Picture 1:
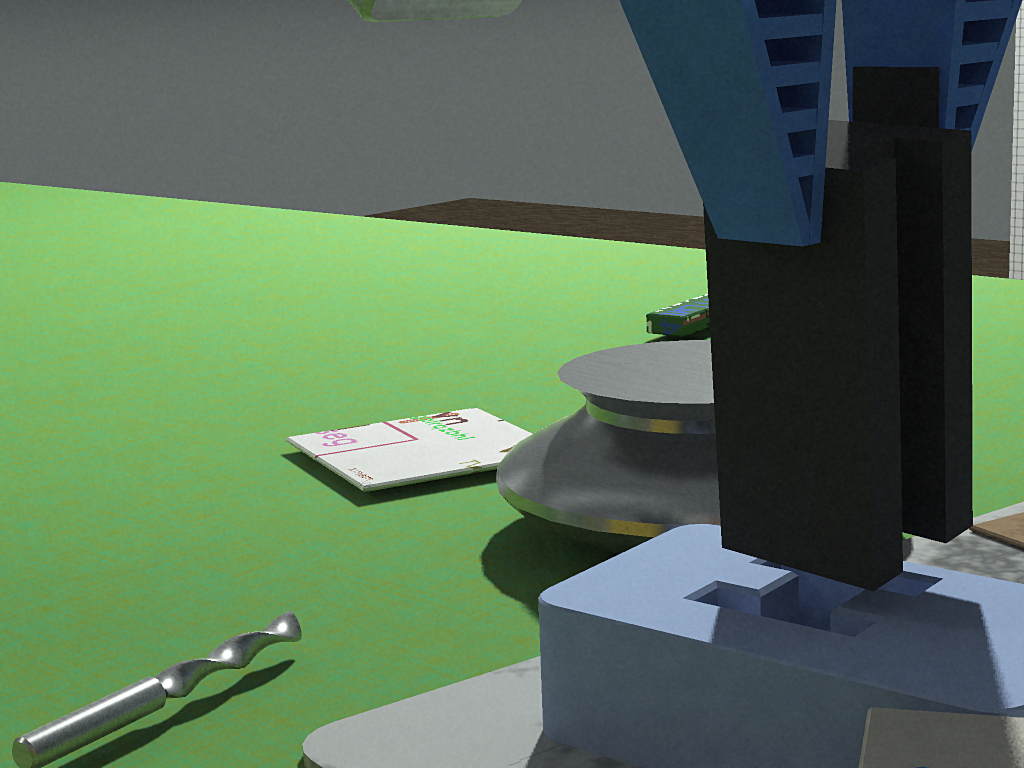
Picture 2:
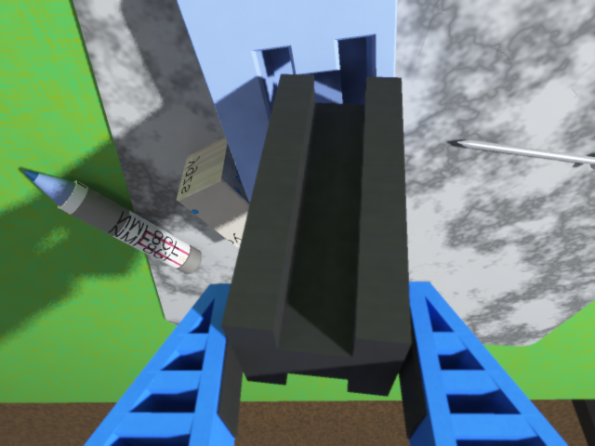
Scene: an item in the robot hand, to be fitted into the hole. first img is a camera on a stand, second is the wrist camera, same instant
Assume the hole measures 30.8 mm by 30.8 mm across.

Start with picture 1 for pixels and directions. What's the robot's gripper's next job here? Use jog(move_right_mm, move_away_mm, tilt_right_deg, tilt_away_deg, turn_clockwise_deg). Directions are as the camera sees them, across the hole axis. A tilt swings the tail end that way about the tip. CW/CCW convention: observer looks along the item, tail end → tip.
jog(-5.6, -2.6, 2, 6, -6)
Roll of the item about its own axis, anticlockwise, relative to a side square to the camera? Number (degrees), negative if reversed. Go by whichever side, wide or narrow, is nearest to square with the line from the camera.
-34.6
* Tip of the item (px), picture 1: (847, 536)
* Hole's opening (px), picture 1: (813, 588)
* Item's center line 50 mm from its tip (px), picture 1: (839, 256)
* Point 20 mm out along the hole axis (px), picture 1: (814, 476)
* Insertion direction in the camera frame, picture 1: [0.04, 0.97, 0.23]
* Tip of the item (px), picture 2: (338, 122)
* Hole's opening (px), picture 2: (319, 95)
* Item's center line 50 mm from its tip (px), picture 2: (323, 278)
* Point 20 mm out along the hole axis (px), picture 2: (320, 141)
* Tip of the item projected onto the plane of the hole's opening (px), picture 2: (337, 103)
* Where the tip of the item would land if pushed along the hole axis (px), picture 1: (846, 584)
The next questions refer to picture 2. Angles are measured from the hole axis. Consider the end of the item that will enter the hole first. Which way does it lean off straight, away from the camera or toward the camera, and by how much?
Toward the camera, 1.6°
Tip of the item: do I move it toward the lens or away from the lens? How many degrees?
Away from the lens, 1.6°
